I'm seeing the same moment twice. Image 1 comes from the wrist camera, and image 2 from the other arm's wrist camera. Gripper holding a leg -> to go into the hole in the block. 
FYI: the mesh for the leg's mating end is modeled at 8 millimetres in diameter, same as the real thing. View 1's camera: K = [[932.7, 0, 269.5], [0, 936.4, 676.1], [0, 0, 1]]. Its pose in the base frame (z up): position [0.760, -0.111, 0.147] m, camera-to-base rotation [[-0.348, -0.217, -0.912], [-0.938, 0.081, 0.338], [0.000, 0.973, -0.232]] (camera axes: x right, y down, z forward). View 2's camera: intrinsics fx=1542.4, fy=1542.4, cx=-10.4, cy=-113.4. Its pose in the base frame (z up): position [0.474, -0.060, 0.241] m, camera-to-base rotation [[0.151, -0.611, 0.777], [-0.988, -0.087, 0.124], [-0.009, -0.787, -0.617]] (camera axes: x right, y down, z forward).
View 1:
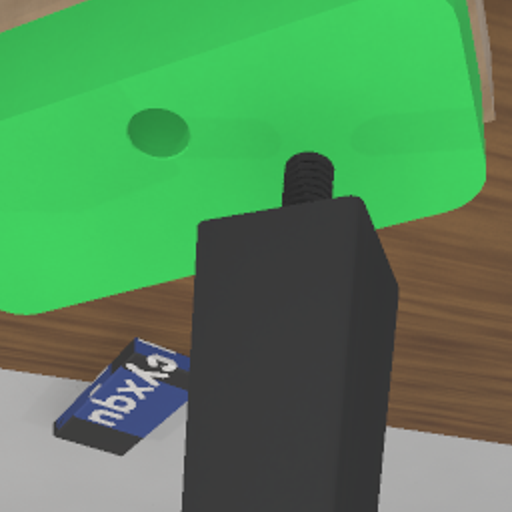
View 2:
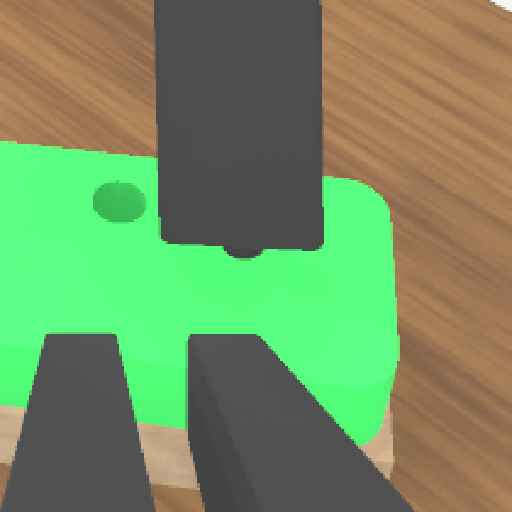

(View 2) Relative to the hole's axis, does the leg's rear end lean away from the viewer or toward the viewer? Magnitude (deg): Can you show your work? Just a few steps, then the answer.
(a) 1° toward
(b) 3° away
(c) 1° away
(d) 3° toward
Tip at (243, 241)
50 mm back along its center line: (239, 30)
If it were straight, that would be at (275, 20)
The difference has a component of 13.0 px toward the viewer
At about 4.67 px/mm, that's 13.0 / 4.67 = 2.8 mm
Its rear end leans asin(2.8 / 50) = 3° that way, so its tip points away from the viewer
Answer: d

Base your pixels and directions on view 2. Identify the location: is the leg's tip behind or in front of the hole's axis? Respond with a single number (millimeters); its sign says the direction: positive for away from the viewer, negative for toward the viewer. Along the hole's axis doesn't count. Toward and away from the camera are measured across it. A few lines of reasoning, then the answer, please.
View 2: tip at (243, 241), hole at (119, 200)
View 1: tip at (309, 168), hole at (159, 134)
Let g be the gap along the axis, d the offset away from view 2's camera, and s the offset to the right in view 2
s ≈ 21.5 mm
In view 2 it looks -4.9 mm out along the axis: 0.65 g + 0.76 d - 0.05 s = -4.9
In view 1 it looks 2.2 mm out along the axis: 0.73 g - 0.61 d - 0.31 s = 2.2
Solving: g = 4.6 mm, d = -9.0 mm
Answer: -9.0

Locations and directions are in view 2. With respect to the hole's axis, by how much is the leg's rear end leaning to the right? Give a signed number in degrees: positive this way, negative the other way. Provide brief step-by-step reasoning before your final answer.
Tip at (243, 241)
50 mm back along its center line: (239, 30)
If it were straight, that would be at (275, 20)
The difference has a component of 35.0 px to the left
At about 6.98 px/mm, that's 35.0 / 6.98 = 5.0 mm
Its rear end leans asin(5.0 / 50) = 6° that way, so its tip points to the right
Answer: -6
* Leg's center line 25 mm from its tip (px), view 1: (298, 318)
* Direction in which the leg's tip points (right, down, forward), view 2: [0.12, 0.76, 0.64]
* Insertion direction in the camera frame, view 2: [0.01, 0.79, 0.62]
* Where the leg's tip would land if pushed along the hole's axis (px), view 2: (241, 259)
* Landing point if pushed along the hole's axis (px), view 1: (309, 143)
